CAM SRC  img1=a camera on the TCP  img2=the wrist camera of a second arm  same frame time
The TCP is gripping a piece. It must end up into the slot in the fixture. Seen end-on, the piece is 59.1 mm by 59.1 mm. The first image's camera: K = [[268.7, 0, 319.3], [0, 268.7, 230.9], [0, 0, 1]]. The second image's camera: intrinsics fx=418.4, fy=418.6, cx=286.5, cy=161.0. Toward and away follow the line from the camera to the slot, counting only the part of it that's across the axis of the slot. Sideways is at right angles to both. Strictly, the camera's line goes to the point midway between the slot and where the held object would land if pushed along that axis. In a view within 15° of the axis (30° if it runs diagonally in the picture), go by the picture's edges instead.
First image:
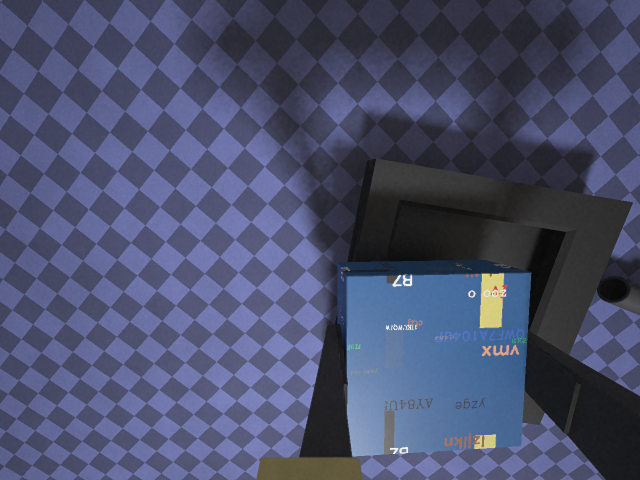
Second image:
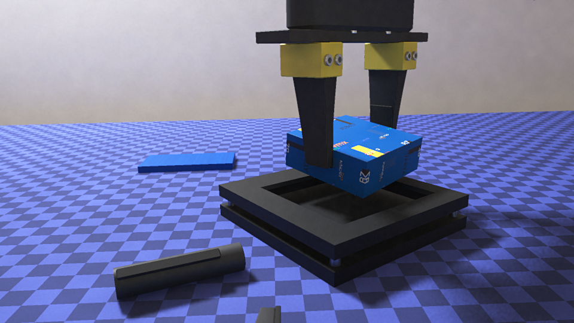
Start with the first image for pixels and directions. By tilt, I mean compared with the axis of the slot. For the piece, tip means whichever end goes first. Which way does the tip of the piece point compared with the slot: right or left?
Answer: Left

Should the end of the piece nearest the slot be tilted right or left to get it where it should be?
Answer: right

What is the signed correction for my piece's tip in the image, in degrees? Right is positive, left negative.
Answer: 8°

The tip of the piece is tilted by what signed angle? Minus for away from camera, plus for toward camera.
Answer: -4°

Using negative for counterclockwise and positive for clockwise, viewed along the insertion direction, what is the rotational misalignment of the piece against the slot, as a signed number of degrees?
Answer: -9°

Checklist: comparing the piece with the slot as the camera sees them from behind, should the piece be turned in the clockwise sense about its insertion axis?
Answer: Yes

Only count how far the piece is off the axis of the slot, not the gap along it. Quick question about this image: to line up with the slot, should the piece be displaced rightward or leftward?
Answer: It should be displaced rightward.

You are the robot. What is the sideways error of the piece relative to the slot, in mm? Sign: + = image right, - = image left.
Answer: -26 mm
